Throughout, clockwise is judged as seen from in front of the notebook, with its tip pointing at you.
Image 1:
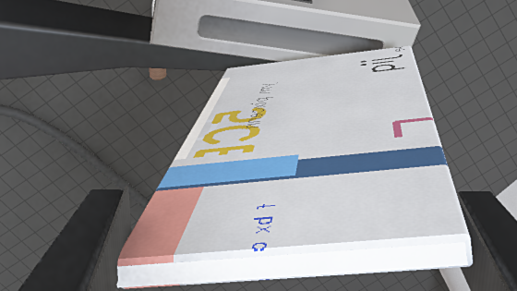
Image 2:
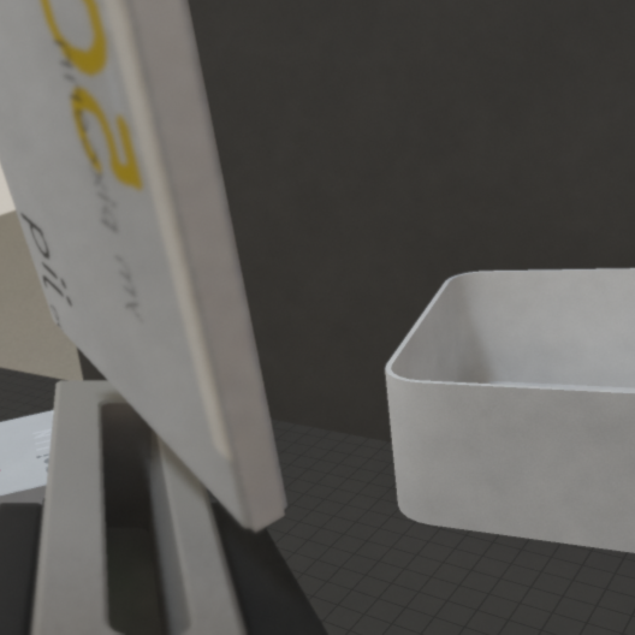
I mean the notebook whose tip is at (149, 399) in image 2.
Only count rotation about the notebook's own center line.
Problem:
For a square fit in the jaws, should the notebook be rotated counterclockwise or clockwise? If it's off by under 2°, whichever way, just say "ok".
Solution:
counterclockwise
